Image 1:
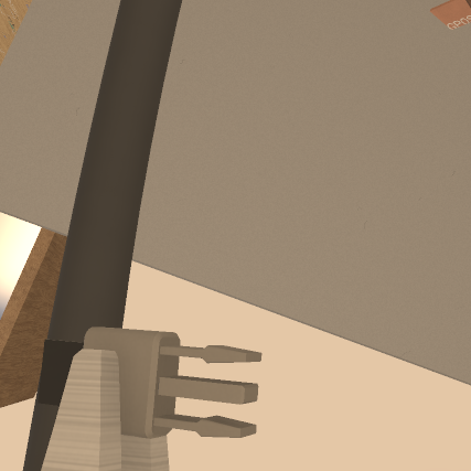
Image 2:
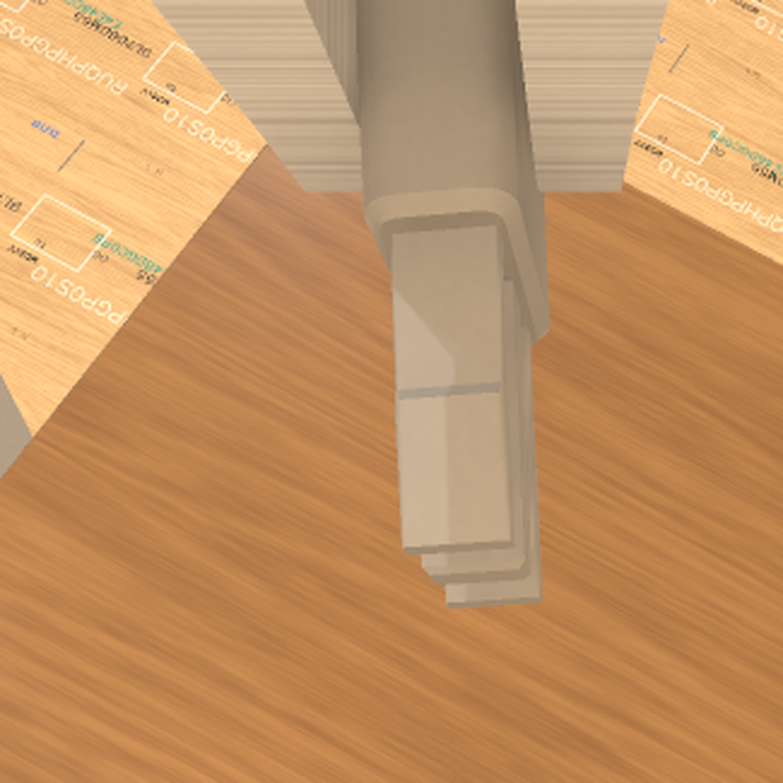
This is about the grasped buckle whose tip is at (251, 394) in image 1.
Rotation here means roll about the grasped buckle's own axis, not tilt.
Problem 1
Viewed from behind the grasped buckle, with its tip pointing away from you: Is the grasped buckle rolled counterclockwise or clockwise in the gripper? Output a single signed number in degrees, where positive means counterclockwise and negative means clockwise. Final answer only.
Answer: -5

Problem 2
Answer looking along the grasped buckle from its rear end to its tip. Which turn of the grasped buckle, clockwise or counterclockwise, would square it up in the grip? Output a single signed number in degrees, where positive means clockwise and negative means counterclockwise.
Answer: -5

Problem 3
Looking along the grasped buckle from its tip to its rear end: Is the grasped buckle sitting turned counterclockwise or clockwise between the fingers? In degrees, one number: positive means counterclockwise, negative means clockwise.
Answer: 5
